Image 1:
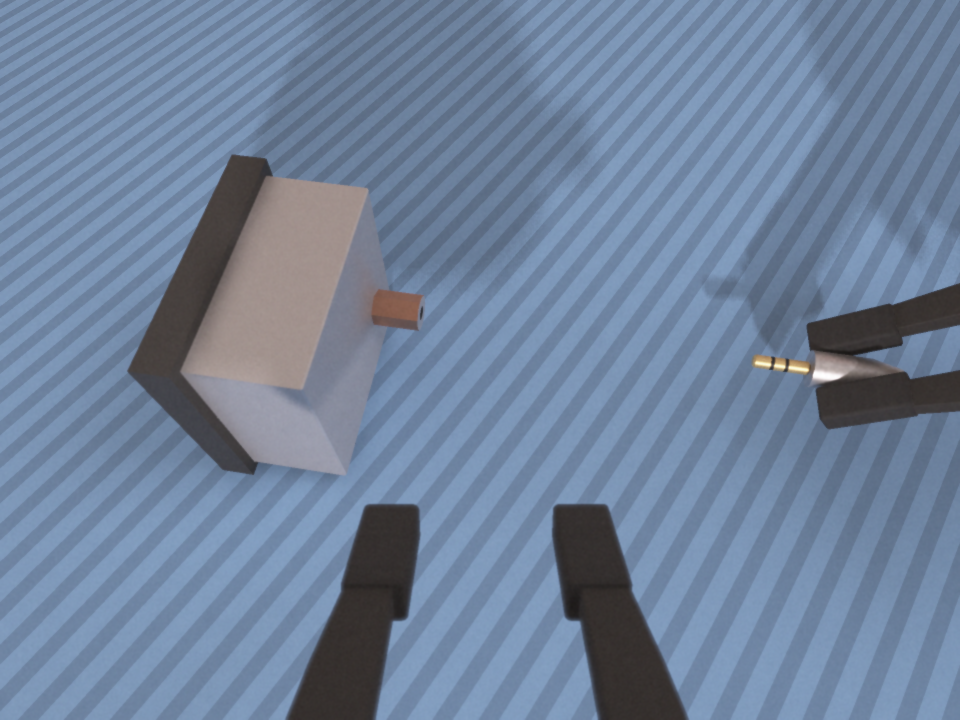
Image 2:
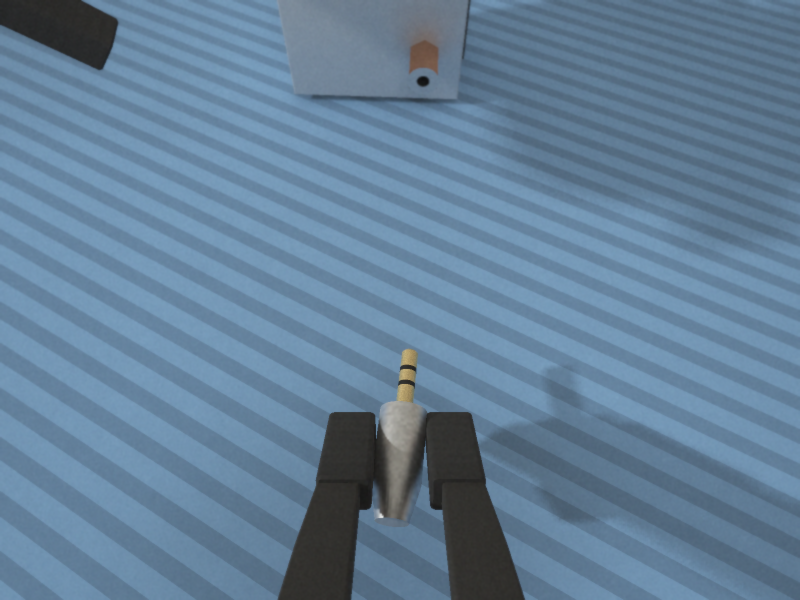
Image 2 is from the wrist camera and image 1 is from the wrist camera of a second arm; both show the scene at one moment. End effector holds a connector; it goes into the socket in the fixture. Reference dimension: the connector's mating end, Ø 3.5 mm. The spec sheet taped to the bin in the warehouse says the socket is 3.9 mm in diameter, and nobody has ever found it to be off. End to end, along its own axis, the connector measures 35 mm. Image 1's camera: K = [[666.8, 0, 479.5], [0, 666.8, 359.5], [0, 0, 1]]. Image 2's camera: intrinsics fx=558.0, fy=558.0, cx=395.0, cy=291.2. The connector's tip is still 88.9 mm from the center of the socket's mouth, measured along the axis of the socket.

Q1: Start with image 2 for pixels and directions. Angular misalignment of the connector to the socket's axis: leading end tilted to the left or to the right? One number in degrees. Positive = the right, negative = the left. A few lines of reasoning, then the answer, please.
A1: Leading end at (410,351)
30 mm back along its center line: (395,491)
If it were straight, that would be at (404,495)
The difference has a component of 9.5 px to the left
At about 5.33 px/mm, that's 9.5 / 5.33 = 1.8 mm
Its tail end leans asin(1.8 / 30) = 3° that way, so its leading end points to the right
=> 3
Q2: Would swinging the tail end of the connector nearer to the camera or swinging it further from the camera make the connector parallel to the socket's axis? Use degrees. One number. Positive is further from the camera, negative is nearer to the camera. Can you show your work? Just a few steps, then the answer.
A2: Leading end at (410,351)
30 mm back along its center line: (395,491)
If it were straight, that would be at (404,495)
The difference has a component of 2.8 px nearer to the camera
At about 1.11 px/mm, that's 2.8 / 1.11 = 2.5 mm
Its tail end leans asin(2.5 / 30) = 5° that way, so its leading end points further from the camera
=> 5
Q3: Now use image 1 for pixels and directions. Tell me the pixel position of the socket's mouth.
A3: (421,313)
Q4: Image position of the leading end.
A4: (752,360)
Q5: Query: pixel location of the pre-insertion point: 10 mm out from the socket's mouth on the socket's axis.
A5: (457,317)
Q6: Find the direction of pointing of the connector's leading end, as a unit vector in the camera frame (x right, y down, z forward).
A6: [-0.97, -0.15, 0.19]
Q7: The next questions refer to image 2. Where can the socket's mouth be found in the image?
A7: (423,81)
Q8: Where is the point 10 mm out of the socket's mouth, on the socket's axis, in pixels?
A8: (422,104)
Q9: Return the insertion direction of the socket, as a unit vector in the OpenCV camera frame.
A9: [0.05, -0.86, 0.52]
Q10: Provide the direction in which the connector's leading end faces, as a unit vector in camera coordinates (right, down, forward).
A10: [0.11, -0.80, 0.58]
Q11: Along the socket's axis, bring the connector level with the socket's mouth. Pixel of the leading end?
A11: (420,81)
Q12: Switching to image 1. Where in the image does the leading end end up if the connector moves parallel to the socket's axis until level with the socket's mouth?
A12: (420,315)
